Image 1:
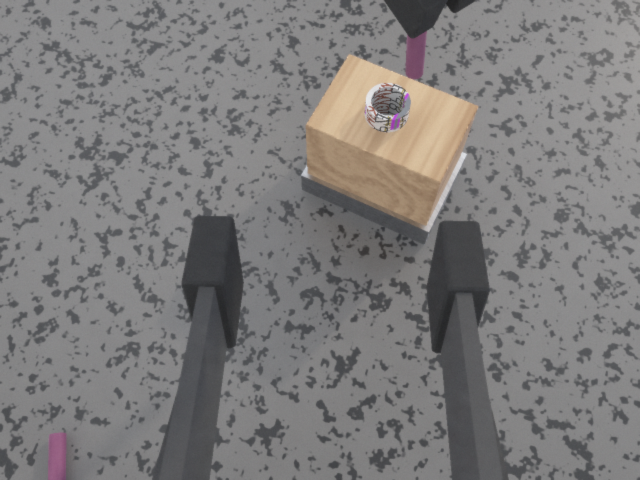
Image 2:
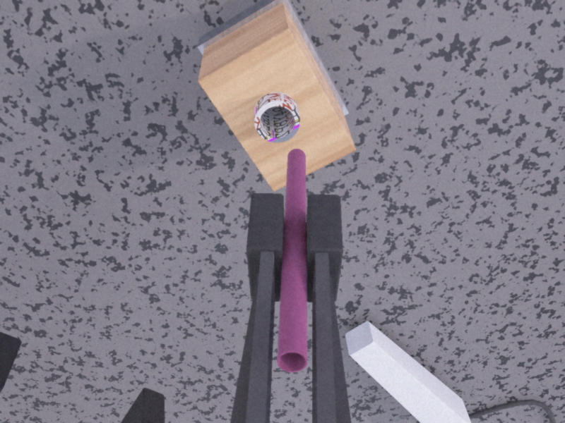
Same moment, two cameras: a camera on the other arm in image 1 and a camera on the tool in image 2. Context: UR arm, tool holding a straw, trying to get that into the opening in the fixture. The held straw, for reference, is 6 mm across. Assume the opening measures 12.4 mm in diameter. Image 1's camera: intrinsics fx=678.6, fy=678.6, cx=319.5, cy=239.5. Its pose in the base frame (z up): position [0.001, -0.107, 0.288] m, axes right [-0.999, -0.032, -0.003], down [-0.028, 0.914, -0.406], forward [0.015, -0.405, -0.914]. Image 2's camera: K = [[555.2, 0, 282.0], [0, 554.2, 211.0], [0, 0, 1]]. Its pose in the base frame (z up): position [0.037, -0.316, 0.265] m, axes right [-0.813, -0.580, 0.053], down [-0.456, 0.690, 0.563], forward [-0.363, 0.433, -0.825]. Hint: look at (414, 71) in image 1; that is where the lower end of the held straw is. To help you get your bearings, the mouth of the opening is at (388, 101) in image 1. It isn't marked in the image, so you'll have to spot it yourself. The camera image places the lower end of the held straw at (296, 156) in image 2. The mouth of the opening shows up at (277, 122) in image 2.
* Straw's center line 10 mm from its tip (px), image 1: (415, 52)
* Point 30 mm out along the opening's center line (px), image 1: (396, 45)
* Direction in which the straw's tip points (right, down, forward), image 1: [0.09, 0.38, 0.92]
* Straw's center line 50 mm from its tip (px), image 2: (294, 245)
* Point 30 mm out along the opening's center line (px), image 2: (281, 164)
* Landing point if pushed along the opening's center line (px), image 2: (293, 133)
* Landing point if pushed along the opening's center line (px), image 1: (408, 102)
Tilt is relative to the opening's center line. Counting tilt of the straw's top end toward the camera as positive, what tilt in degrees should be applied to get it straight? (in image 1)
-2°
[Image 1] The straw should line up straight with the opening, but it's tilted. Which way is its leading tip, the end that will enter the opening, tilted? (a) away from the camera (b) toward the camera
a
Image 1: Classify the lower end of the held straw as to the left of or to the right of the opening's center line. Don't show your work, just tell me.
Right
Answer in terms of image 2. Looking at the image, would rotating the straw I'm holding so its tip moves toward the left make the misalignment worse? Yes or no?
No
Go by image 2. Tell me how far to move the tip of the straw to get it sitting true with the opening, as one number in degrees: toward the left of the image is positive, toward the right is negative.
5°
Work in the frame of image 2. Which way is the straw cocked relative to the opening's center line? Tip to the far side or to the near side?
Far side
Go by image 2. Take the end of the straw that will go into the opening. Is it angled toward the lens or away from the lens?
Away from the lens
